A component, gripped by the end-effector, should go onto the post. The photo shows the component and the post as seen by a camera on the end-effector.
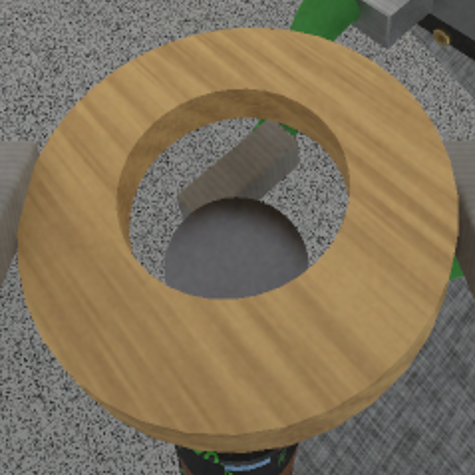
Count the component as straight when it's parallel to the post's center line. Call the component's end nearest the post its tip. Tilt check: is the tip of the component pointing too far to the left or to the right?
right
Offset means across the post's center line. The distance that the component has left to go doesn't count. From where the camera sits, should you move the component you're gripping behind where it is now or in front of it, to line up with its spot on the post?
In front
